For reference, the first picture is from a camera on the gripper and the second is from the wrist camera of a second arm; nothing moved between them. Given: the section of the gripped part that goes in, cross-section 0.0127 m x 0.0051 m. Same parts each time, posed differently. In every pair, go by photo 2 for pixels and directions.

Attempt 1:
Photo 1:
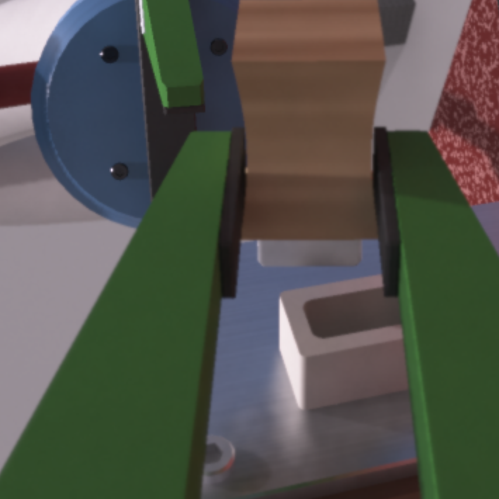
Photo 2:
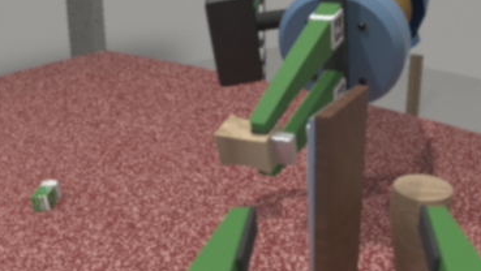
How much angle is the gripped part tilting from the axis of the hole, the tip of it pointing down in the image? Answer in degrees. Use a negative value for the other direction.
0.0
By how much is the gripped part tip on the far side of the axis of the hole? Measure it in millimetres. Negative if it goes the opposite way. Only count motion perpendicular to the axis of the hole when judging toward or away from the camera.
-7.3
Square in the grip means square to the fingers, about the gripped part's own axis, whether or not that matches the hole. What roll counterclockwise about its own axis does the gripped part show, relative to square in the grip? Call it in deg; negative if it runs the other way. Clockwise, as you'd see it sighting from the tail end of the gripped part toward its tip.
0.0
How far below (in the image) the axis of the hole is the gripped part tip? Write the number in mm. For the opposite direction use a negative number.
-2.8
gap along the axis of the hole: 5.7 mm

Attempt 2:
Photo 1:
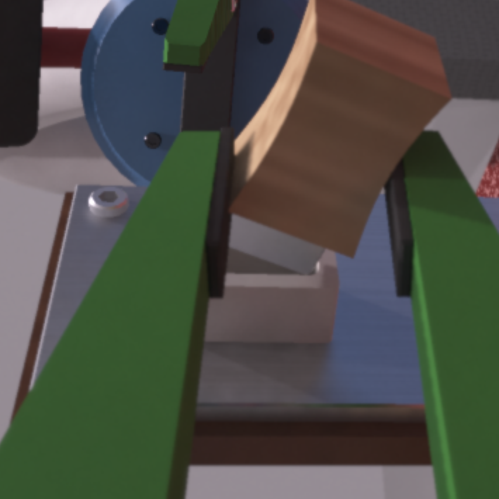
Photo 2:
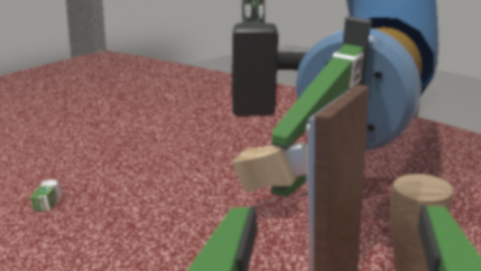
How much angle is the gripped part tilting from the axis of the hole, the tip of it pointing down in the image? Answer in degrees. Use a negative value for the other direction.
-18.2
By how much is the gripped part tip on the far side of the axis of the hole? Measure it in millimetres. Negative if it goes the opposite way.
1.7
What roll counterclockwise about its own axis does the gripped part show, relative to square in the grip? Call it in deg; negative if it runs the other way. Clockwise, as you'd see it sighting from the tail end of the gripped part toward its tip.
0.4
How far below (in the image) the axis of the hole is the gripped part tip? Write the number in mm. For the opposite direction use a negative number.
-0.7
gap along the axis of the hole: 3.0 mm

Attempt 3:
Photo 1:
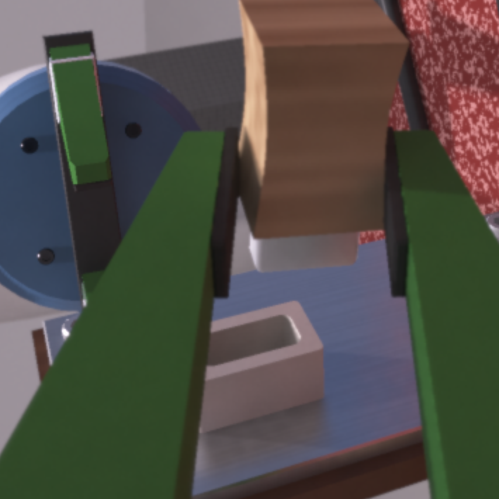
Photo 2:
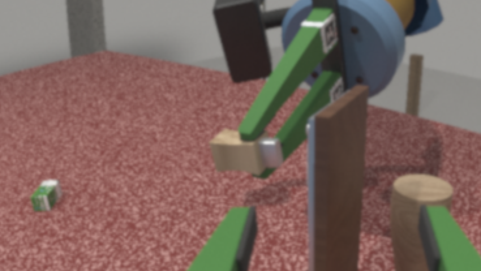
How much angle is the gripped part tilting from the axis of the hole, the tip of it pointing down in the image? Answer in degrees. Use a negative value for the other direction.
-5.1
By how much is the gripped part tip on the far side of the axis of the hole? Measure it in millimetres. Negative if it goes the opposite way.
12.9
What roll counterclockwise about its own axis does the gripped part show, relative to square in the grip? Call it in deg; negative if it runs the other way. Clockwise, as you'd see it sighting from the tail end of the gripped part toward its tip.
12.9
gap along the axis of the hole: 21.1 mm
